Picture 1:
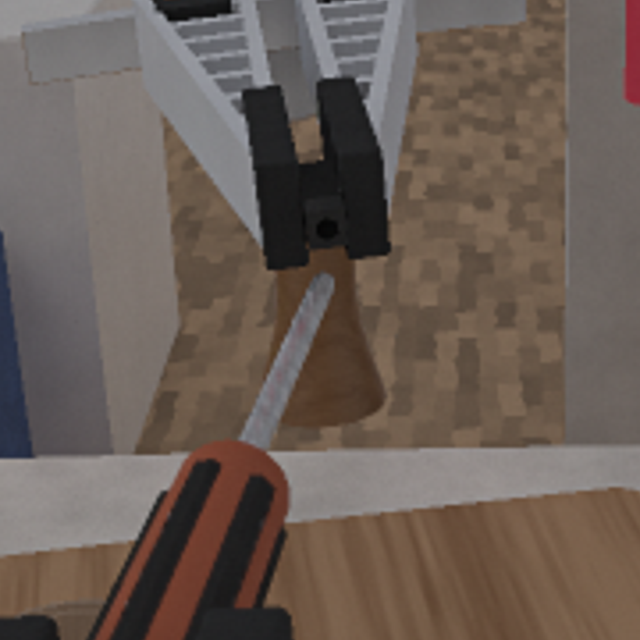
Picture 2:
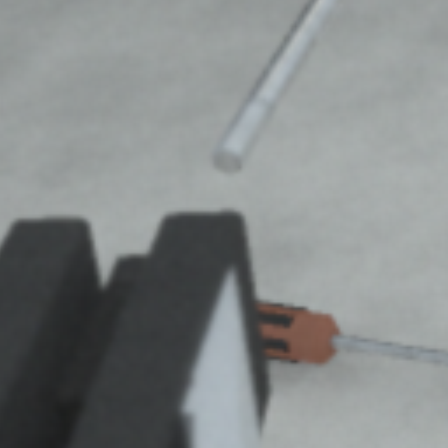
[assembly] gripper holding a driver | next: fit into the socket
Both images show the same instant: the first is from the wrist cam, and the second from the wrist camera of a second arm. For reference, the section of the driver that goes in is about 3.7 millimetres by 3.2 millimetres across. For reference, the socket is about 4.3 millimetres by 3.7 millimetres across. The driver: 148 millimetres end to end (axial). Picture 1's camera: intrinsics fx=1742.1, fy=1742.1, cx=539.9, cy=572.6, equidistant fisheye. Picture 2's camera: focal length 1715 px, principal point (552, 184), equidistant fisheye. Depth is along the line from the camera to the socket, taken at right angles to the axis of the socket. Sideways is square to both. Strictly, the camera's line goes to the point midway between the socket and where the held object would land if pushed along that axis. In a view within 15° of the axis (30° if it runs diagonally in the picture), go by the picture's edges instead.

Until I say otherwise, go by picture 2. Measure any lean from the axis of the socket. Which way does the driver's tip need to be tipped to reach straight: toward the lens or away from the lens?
Toward the lens, by 13°.
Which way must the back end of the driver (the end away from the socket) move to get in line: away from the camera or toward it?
Away from the camera
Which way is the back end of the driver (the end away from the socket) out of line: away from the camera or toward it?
Toward it
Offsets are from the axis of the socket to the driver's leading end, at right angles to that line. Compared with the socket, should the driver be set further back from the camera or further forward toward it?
Further back
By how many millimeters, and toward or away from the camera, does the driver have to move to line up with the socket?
2.3 mm away from the camera.
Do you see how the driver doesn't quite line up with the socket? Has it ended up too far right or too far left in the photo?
It's ended up too far right.
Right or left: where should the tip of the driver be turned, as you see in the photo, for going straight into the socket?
right
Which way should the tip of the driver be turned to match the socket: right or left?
Right
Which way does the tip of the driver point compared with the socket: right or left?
Left
